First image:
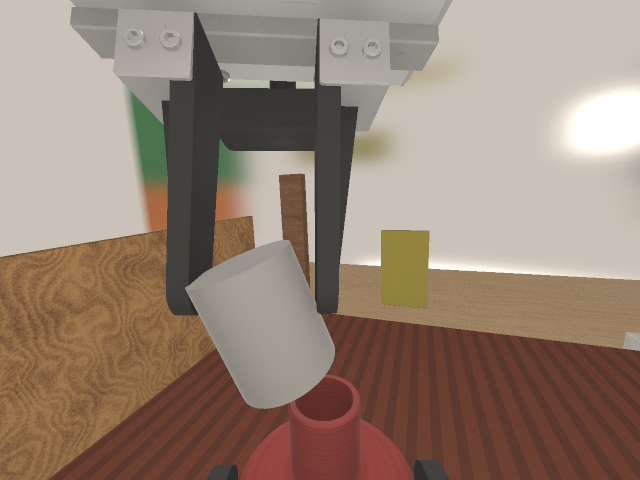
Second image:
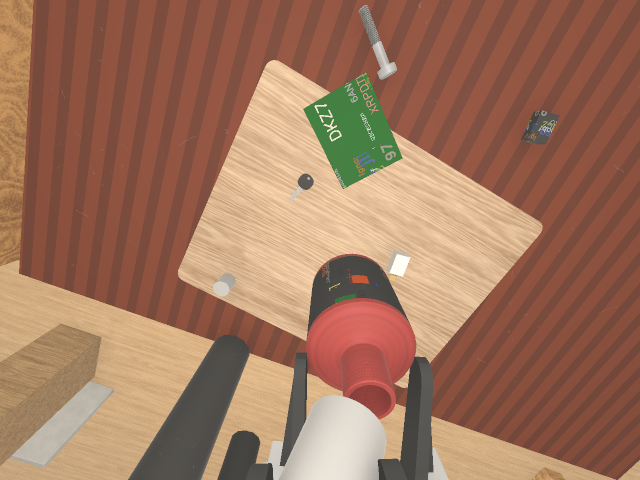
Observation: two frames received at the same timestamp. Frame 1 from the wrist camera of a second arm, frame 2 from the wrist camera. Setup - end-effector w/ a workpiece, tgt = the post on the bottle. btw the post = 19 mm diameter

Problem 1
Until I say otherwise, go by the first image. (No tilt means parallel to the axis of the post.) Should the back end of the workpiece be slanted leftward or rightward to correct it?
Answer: It should be slanted rightward.
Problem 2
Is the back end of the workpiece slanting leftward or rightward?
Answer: It slants leftward.
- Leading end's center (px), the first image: (289, 366)
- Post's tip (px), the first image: (324, 397)
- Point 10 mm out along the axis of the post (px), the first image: (323, 363)
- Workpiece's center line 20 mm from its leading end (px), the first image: (257, 299)
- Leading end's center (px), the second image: (347, 426)
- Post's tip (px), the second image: (369, 402)
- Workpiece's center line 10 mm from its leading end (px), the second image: (337, 456)
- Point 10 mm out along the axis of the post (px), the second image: (374, 428)
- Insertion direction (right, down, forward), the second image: [0.02, -0.30, 0.95]
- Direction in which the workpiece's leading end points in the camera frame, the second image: [0.36, -0.31, 0.88]
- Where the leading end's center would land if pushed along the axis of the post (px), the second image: (345, 401)
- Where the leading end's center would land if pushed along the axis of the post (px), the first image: (290, 398)
